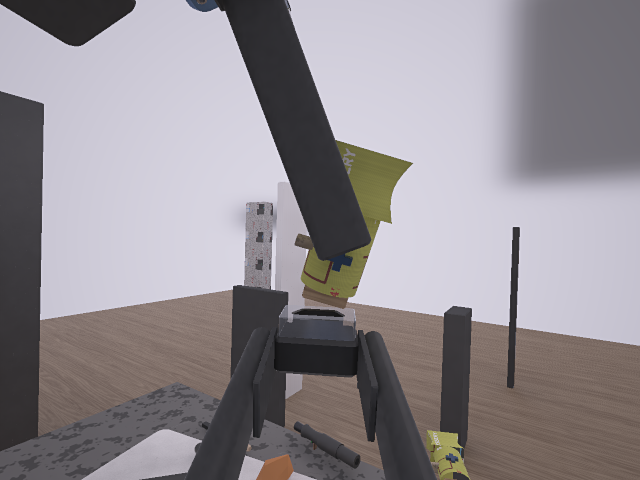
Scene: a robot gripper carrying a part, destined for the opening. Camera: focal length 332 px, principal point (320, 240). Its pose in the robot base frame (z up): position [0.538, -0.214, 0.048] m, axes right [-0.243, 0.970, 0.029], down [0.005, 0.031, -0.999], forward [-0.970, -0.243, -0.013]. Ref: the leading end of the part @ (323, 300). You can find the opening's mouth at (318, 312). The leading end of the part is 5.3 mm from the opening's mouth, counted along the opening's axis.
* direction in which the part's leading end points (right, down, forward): [-0.27, 0.92, 0.27]
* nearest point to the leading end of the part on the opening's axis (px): (319, 300)
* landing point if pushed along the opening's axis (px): (322, 312)
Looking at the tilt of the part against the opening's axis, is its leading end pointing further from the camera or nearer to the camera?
further
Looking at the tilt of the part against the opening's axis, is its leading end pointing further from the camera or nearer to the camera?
further
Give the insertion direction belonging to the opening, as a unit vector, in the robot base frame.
[-0.08, -0.03, -1.00]
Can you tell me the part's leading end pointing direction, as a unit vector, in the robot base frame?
[-0.19, -0.30, -0.93]
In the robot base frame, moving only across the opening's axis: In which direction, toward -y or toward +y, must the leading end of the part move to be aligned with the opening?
-y
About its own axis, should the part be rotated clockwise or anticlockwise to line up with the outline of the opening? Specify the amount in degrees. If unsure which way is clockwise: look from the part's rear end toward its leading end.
clockwise, 2°
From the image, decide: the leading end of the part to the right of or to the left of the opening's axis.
right
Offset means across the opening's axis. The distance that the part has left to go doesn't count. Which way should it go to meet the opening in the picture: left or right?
Left
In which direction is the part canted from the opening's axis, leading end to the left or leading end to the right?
left
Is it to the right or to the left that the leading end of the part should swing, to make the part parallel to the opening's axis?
right
